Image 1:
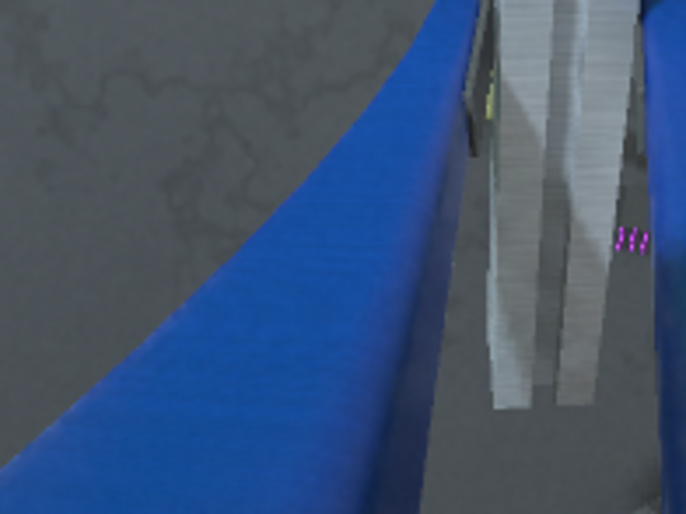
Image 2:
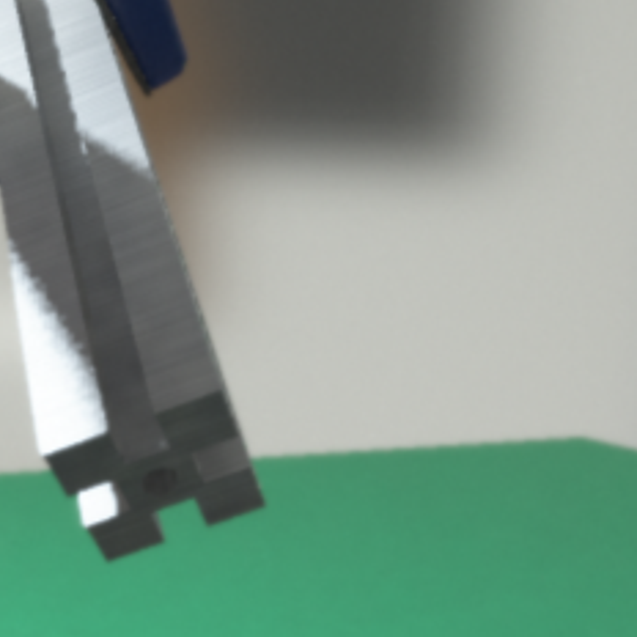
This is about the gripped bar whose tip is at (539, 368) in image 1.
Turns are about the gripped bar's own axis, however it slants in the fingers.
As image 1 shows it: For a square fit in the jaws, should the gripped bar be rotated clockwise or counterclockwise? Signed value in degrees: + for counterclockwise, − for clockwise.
-7.0

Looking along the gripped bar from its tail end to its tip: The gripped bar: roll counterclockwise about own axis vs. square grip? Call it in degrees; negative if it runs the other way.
+7.0

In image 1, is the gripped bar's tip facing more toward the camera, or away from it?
Away
